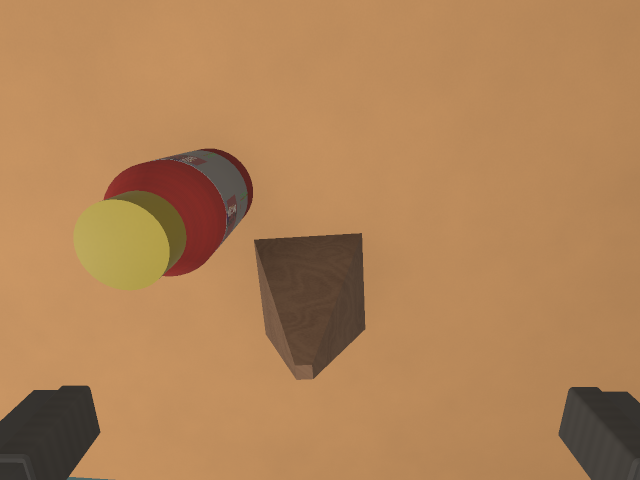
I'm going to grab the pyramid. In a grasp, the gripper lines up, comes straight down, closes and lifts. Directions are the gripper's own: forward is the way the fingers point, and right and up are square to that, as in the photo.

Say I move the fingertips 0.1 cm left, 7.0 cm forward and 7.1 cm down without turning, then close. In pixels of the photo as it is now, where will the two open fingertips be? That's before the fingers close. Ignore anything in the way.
(209, 422) and (441, 423)

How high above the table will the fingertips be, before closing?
5.4 cm

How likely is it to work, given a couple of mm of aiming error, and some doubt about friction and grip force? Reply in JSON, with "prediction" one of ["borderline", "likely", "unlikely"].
{"prediction": "unlikely"}
